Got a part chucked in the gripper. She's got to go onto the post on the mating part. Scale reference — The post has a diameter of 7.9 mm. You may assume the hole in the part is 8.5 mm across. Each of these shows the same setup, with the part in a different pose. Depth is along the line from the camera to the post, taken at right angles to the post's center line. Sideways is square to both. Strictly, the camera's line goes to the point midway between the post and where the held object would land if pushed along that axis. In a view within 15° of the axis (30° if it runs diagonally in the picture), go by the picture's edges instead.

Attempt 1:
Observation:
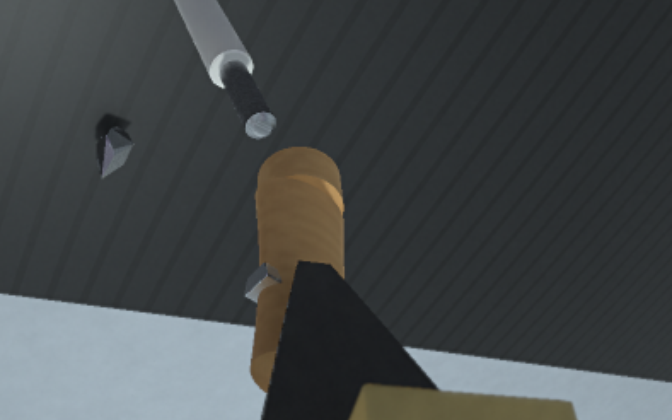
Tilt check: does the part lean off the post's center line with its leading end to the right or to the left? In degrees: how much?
14.6 deg right

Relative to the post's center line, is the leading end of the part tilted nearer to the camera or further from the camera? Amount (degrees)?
8.9 deg further

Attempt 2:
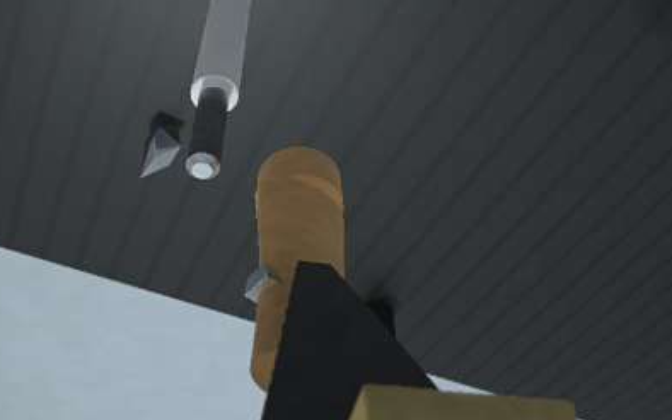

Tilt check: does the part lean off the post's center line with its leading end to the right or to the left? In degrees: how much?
1.3 deg left

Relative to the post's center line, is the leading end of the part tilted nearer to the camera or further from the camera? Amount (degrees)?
4.2 deg further

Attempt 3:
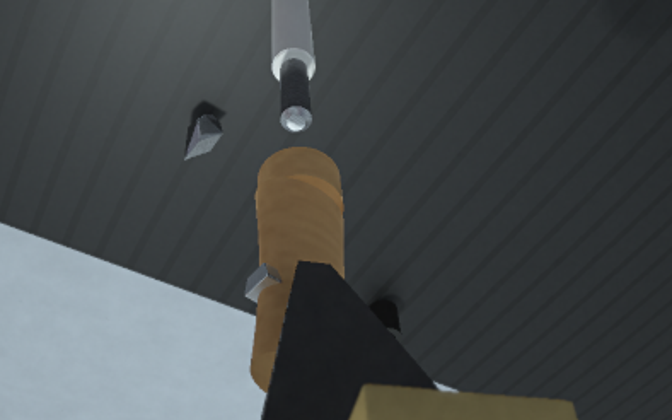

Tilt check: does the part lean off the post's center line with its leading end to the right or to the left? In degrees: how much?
0.0 deg

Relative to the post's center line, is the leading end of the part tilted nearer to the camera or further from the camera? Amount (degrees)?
0.0 deg

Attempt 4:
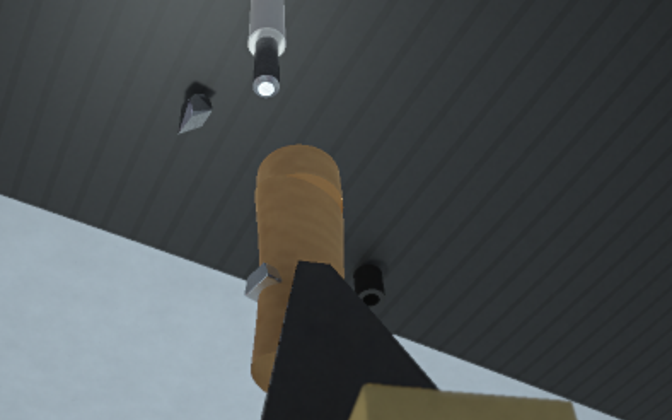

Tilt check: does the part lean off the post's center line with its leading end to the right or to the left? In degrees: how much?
0.1 deg left

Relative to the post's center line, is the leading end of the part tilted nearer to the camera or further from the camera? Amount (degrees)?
0.4 deg nearer

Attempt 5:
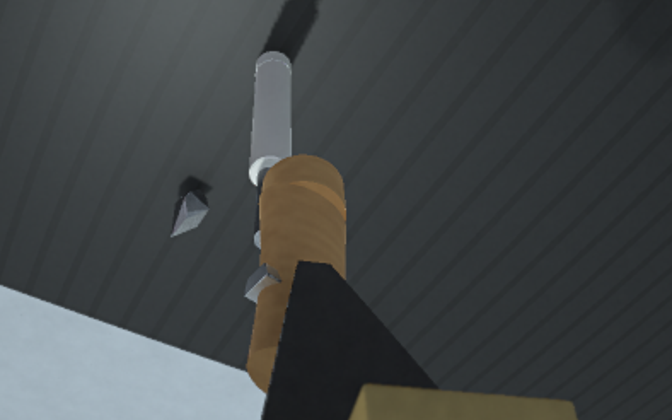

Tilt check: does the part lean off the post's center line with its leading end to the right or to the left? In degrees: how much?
0.9 deg right

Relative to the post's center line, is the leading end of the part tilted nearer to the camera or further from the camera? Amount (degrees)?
2.7 deg further

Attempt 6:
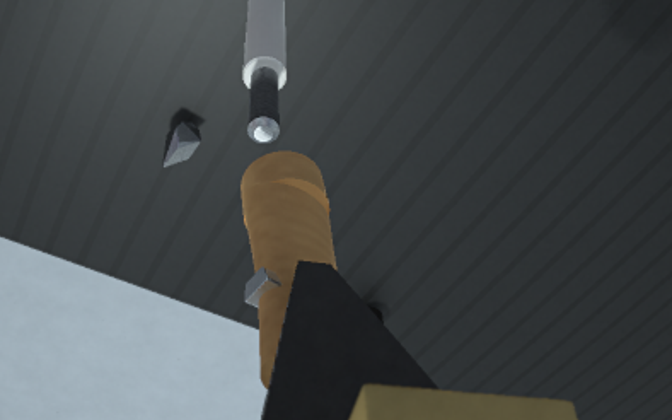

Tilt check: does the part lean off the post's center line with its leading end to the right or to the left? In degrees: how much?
5.4 deg left

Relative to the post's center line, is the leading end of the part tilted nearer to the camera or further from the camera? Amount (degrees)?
1.0 deg further

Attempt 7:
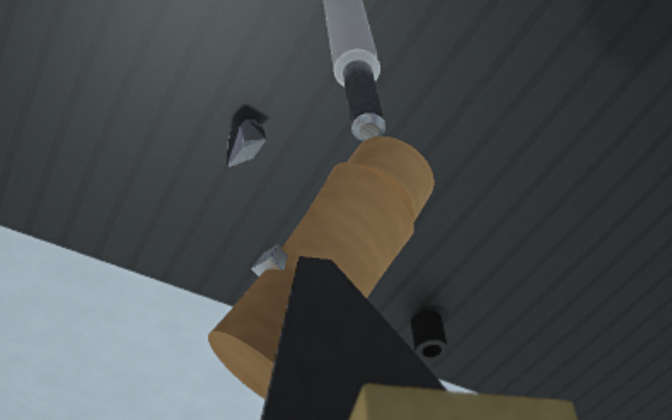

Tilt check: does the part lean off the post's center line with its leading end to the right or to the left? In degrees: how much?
30.9 deg right

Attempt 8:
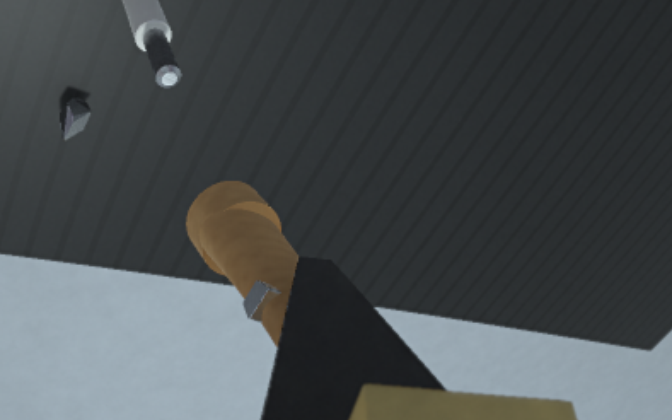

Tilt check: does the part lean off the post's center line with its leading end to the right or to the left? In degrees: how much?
10.1 deg left

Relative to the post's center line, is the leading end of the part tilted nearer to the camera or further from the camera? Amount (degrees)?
7.9 deg further
